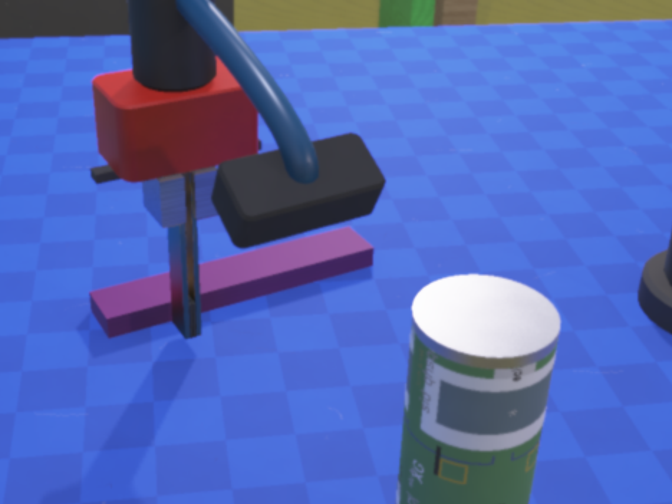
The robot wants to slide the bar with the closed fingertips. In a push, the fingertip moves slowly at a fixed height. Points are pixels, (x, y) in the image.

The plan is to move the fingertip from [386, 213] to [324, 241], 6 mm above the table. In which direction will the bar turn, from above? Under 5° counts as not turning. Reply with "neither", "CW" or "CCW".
neither
